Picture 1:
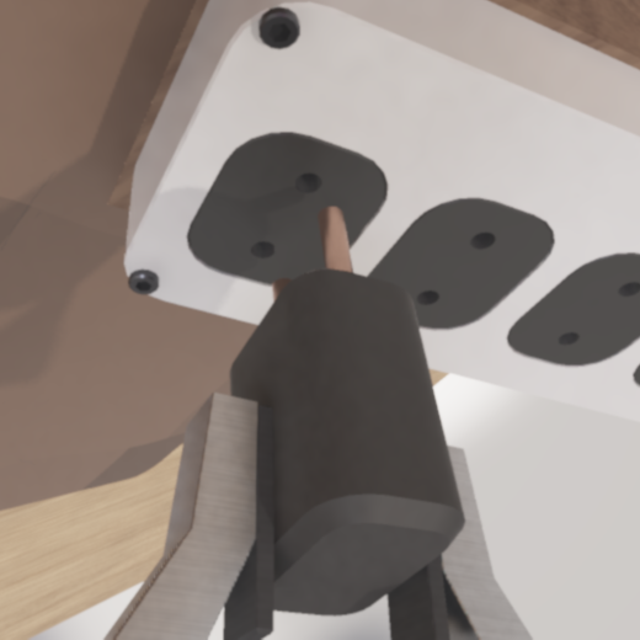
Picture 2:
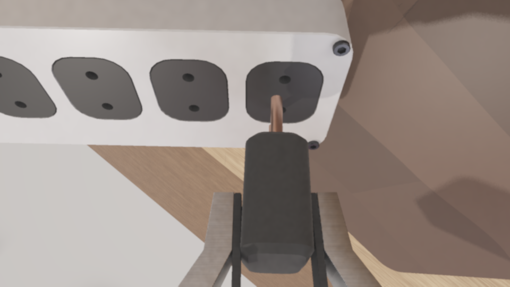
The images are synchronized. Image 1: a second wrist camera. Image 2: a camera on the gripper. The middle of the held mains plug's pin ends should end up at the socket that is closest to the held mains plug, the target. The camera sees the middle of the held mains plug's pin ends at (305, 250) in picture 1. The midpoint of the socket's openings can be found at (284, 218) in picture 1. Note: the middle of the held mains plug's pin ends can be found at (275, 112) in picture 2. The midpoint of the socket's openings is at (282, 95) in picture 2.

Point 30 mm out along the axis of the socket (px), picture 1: (292, 351)
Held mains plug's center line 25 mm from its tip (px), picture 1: (320, 362)
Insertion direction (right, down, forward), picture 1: [-0.04, -0.78, 0.62]
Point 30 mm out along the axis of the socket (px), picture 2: (285, 157)
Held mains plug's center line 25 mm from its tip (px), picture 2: (275, 167)
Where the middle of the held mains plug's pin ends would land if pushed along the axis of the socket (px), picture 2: (274, 97)
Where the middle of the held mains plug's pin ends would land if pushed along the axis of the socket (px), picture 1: (303, 218)
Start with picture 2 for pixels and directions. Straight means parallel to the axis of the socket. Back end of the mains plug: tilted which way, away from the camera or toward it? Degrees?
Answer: Away from the camera, 2.7°
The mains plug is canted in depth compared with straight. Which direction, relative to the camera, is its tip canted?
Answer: Toward the camera
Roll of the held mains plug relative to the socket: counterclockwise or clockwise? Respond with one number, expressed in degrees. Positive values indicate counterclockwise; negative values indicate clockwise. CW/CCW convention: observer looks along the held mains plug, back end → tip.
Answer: 0.8
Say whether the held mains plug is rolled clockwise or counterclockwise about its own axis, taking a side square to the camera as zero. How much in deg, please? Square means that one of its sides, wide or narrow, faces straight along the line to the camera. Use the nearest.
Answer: 3.3 deg clockwise
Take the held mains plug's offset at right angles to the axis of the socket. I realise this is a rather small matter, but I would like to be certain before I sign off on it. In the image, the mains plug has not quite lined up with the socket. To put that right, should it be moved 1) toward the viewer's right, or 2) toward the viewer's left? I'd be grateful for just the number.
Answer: 1
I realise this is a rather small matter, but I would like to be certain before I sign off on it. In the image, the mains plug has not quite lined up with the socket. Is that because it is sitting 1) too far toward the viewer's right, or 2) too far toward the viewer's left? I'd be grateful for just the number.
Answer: 2
